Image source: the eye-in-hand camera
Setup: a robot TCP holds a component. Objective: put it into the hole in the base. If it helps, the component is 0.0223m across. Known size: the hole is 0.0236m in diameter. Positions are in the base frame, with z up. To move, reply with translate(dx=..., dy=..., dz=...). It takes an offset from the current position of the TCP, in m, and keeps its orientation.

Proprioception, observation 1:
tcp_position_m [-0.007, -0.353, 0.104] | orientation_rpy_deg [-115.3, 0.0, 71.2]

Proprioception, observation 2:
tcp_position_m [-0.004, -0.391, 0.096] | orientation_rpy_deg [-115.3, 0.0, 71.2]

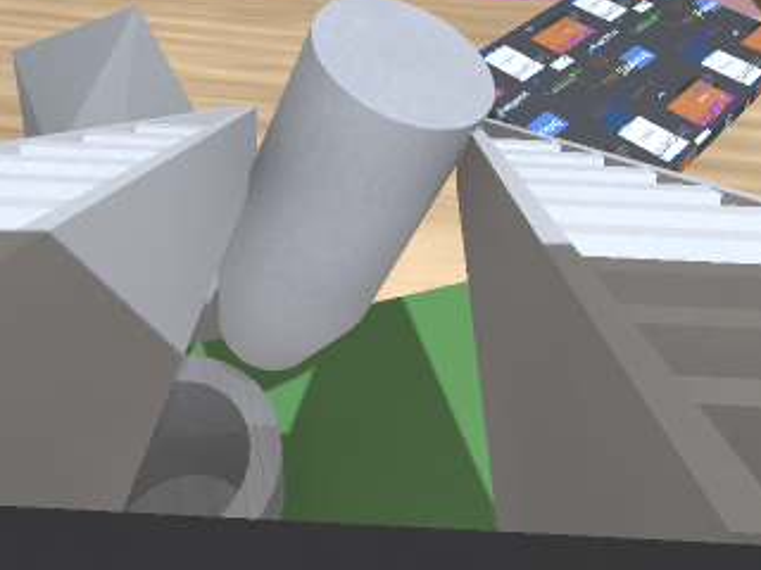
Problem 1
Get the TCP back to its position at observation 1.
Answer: translate(dx=-0.003, dy=0.038, dz=0.008)
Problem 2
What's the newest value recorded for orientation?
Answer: [-115.3, 0.0, 71.2]
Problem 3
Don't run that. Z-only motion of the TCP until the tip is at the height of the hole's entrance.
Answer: translate(dx=0.000, dy=0.000, dz=-0.012)
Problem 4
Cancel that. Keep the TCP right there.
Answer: translate(dx=0.000, dy=0.000, dz=0.000)
